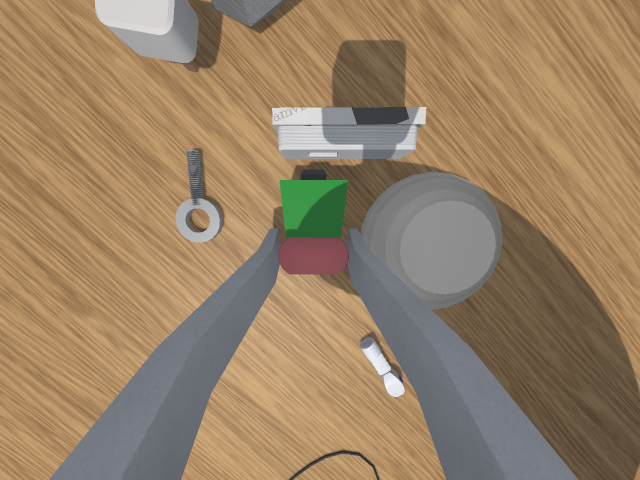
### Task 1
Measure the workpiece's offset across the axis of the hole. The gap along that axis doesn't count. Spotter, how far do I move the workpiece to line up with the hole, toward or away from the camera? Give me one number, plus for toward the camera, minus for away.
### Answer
+12.7 mm
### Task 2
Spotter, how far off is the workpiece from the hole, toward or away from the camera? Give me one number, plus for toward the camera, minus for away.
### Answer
-12.7 mm
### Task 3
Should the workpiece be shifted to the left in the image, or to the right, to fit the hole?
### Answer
It should be shifted to the right.
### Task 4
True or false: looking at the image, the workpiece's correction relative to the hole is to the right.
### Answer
True
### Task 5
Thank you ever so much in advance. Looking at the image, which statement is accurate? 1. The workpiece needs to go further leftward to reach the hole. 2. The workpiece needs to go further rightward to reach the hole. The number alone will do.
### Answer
2
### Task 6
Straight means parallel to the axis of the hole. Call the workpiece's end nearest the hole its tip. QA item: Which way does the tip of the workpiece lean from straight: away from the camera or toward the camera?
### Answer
The tip leans 5° away from the camera.
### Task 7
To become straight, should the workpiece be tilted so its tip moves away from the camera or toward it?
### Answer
It should be tilted so its tip moves toward the camera.
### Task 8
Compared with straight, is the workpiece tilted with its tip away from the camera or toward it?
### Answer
It's tilted with its tip away from the camera.
